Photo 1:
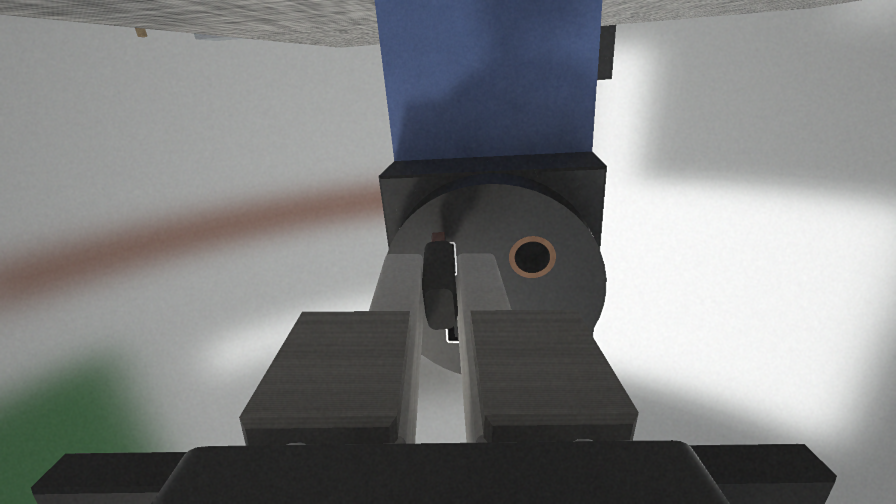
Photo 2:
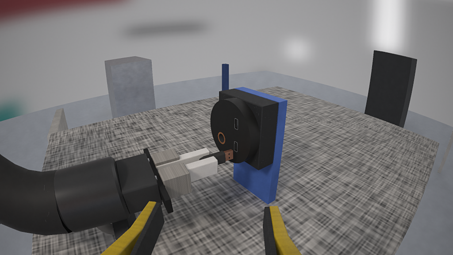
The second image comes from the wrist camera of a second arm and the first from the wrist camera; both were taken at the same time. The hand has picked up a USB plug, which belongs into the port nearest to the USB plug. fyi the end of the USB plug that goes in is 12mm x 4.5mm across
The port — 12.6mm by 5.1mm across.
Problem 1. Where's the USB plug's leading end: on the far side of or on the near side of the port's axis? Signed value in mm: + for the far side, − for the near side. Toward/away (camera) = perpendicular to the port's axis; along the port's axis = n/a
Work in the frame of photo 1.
-6.5
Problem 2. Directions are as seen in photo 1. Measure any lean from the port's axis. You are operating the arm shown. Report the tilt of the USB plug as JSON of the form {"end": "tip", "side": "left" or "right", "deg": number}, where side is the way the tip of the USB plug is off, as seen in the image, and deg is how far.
{"end": "tip", "side": "left", "deg": 7}
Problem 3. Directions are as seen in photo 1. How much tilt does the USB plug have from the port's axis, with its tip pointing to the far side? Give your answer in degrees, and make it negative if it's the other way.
4
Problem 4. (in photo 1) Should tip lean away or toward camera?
toward
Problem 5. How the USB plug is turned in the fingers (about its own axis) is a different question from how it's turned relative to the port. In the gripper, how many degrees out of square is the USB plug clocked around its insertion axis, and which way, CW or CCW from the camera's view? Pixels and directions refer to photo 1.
5° CCW
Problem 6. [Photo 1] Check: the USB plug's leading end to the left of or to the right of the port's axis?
Left
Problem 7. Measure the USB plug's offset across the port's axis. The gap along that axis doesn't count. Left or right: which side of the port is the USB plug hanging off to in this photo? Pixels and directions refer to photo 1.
left
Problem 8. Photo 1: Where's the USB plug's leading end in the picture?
(439, 248)
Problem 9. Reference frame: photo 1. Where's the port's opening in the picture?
(448, 258)
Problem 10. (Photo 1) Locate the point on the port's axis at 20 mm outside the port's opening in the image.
(441, 284)
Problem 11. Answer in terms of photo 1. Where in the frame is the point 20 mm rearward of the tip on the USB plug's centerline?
(440, 272)
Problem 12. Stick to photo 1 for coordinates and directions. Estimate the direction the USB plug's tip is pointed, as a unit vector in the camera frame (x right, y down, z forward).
[-0.02, -0.37, 0.93]
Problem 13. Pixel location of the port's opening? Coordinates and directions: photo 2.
(235, 146)
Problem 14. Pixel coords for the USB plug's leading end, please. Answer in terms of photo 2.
(232, 153)
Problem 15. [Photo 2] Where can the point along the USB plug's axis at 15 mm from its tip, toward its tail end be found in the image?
(221, 157)
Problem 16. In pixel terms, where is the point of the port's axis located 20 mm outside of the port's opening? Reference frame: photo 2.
(222, 151)
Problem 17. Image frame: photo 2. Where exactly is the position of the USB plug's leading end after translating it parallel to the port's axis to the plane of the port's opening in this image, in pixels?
(236, 152)
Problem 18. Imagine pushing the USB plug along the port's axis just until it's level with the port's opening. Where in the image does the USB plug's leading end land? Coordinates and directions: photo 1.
(442, 240)
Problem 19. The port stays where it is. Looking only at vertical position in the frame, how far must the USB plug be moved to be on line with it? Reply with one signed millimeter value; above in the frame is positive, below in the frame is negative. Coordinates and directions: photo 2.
+6.9 mm
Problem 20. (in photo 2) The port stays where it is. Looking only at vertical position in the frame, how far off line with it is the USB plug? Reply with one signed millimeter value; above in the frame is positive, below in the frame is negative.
-6.9 mm
